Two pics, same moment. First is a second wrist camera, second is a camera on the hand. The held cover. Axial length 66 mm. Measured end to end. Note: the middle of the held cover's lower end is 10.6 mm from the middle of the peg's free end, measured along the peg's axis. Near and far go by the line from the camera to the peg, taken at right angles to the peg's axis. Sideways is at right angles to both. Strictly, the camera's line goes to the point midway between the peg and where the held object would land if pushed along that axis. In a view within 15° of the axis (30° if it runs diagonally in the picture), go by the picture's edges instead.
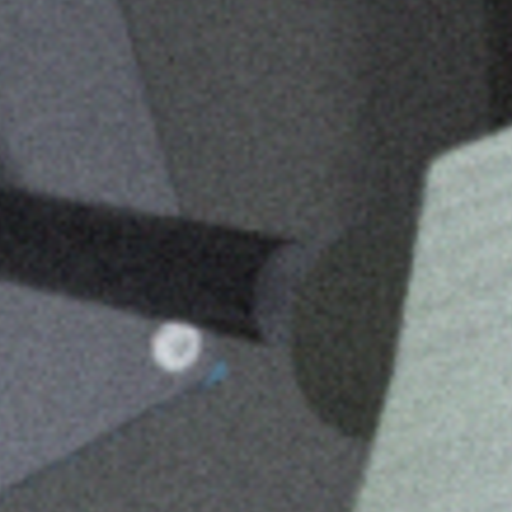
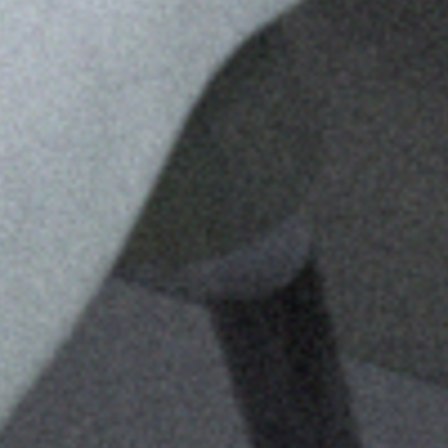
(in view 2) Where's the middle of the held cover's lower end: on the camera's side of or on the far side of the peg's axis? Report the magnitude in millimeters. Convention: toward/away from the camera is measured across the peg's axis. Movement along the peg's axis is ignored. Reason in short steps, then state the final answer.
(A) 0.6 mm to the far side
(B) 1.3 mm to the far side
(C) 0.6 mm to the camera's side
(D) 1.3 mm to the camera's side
View 2: leading end at (217, 170), peg at (252, 250)
View 1: leading end at (381, 332), peg at (300, 296)
Let g be the gap along the axis, d the offset away from view 2's camera, and s the offset to the right in view 2
s ≈ -0.7 mm
In view 2 it looks 5.5 mm out along the axis: 0.61 g + 0.79 d = 5.5
In view 1 it looks 1.1 mm across the axis (down is positive): -0.98 d + 0.19 s = 1.1
Solving: g = 10.6 mm, d = -1.3 mm
Answer: D
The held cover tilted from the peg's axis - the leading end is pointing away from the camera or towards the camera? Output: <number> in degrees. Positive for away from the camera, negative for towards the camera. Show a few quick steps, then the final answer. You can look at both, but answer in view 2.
Leading end at (217, 170)
10 mm back along its center line: (168, 70)
If it were straight, that would be at (189, 70)
The difference has a component of 6.6 px away from the camera
At about 11.94 px/mm, that's 6.6 / 11.94 = 0.6 mm
Its rear end leans asin(0.6 / 10) = 3° that way, so its leading end points towards the camera
Answer: -3
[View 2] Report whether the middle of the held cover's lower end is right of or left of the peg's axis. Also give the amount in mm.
0.7 mm left
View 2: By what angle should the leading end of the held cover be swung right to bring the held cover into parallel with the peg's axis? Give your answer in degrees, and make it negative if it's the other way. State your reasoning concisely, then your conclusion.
Leading end at (217, 170)
10 mm back along its center line: (168, 70)
If it were straight, that would be at (189, 70)
The difference has a component of 20.1 px left
At about 17.14 px/mm, that's 20.1 / 17.14 = 1.2 mm
Its rear end leans asin(1.2 / 10) = 7° that way, so its leading end points right
Answer: -7
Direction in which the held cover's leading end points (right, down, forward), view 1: [-0.66, 0.06, 0.75]
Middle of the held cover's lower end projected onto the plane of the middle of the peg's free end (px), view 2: (245, 269)
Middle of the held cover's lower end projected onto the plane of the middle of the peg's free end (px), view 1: (285, 310)
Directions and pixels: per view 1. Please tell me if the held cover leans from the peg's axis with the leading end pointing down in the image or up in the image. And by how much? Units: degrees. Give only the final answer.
4° down
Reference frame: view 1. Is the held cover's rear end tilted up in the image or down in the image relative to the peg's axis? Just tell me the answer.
Up
